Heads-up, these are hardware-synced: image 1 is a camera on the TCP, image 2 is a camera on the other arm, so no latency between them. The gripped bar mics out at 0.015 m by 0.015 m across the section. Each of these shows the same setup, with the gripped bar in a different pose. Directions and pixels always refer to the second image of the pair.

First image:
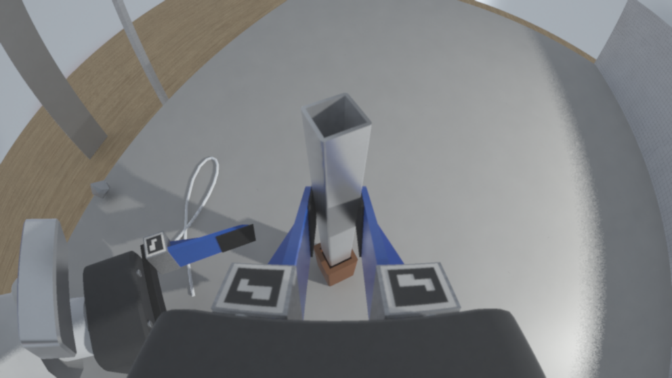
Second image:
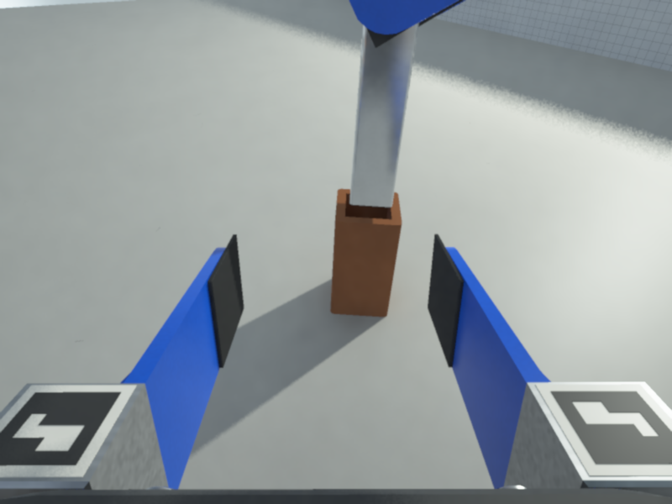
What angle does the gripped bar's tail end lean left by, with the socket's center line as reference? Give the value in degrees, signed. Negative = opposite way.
0
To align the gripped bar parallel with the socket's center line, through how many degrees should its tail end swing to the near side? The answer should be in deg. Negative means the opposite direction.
0
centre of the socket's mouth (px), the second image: (368, 205)
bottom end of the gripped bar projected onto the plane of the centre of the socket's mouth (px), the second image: (369, 206)
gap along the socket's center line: 4.6 mm

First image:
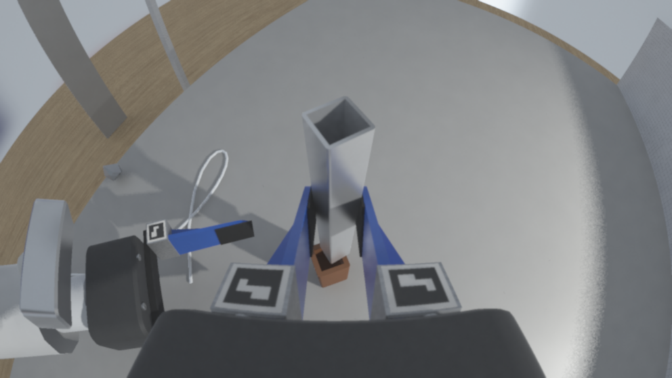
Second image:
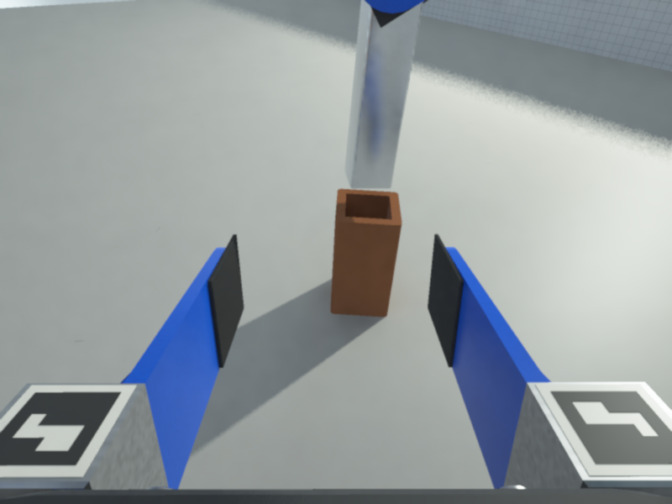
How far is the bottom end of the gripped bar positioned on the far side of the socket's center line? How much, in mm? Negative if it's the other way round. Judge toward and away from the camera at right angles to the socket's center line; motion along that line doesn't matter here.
4.9
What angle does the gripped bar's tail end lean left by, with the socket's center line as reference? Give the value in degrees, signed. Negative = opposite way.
-2
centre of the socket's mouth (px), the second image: (368, 205)
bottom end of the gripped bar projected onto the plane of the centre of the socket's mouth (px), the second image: (365, 199)
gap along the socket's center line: 8.7 mm

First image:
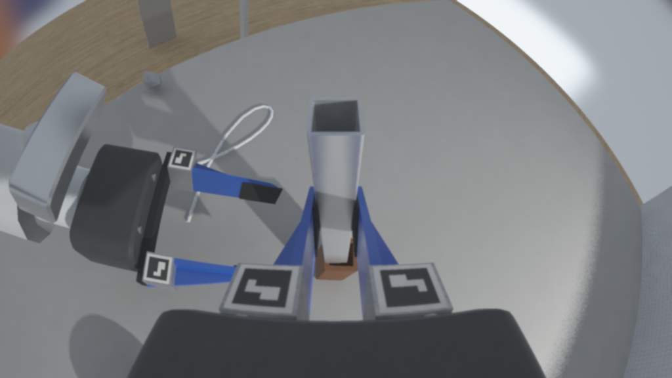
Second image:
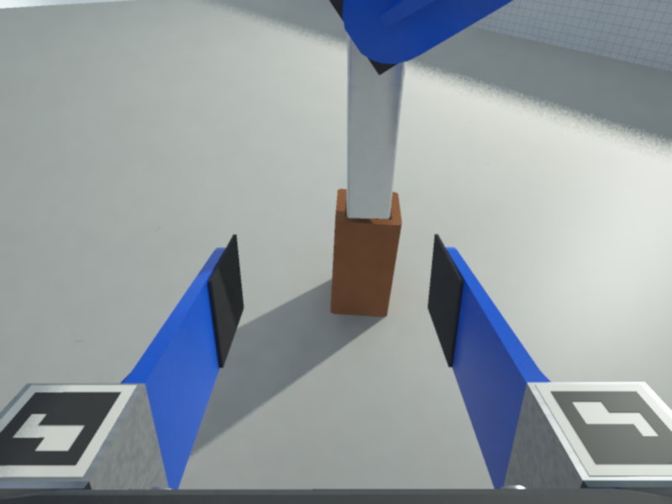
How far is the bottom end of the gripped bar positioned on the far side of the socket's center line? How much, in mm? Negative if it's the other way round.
-4.7
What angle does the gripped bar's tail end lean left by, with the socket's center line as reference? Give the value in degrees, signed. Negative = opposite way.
2
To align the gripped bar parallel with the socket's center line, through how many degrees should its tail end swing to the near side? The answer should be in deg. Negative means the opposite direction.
-12
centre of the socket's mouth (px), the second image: (368, 205)
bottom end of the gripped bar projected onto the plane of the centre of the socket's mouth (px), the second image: (367, 212)
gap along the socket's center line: 3.7 mm

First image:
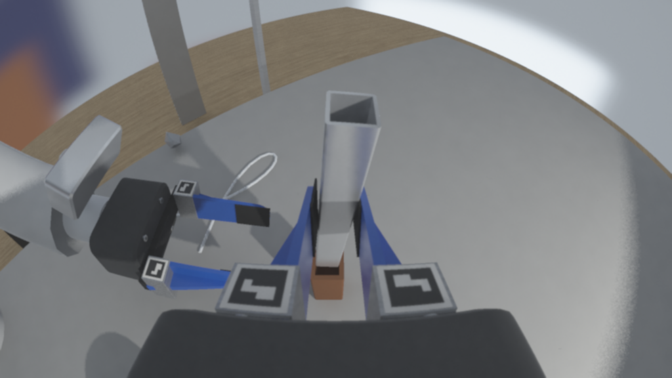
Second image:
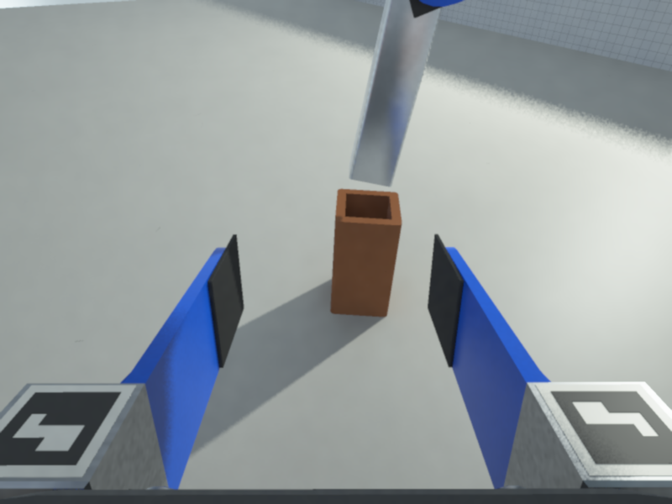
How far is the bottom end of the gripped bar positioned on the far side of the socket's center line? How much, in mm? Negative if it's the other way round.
0.4
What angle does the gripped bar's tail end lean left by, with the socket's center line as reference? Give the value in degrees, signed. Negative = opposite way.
-8
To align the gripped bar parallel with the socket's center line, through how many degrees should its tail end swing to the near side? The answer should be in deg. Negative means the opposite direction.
5
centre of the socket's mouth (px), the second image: (368, 205)
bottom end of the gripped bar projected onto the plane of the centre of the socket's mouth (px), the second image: (366, 205)
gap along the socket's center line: 12.5 mm

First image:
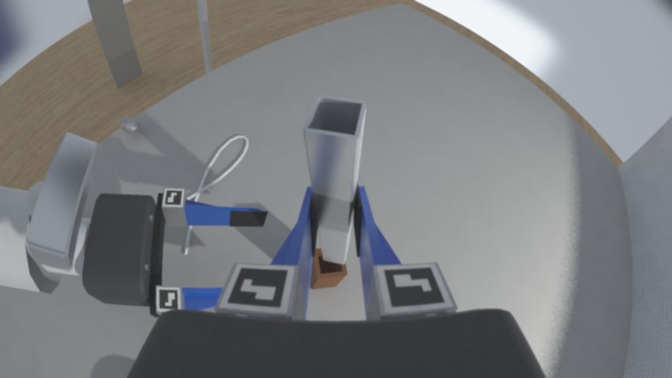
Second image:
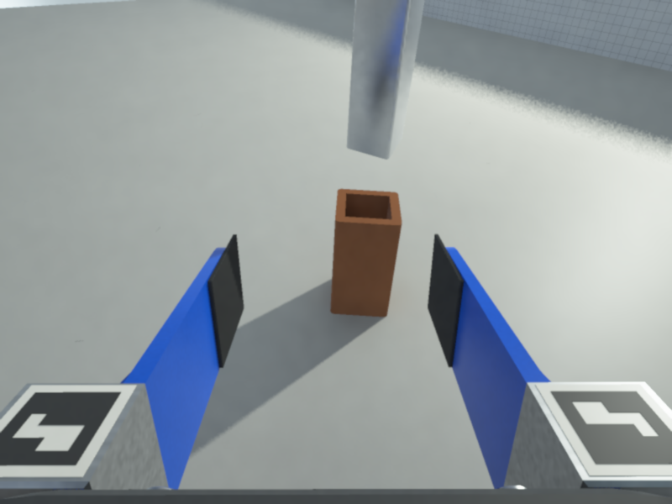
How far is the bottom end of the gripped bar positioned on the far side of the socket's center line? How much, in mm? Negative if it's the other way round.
0.2
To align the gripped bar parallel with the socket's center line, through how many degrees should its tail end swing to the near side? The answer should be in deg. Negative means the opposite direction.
-10
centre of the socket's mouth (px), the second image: (368, 205)
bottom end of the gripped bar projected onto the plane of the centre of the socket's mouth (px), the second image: (368, 205)
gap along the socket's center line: 24.8 mm
